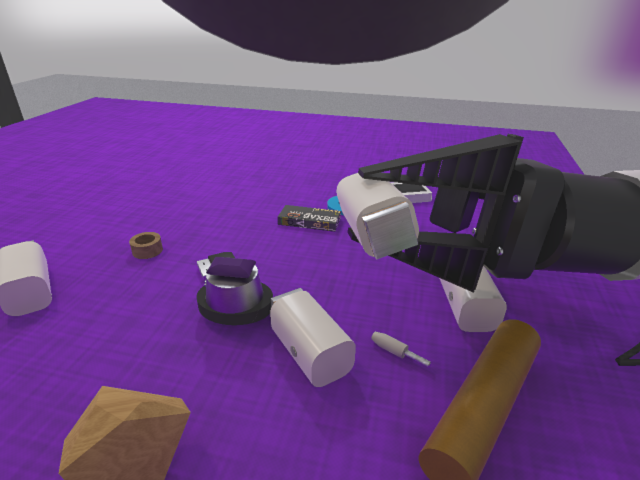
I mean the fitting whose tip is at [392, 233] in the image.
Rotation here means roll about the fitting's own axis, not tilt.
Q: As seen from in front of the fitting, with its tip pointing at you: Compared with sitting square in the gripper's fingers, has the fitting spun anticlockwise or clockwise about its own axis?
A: Anticlockwise
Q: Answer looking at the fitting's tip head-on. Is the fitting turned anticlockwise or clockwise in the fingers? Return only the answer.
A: Anticlockwise
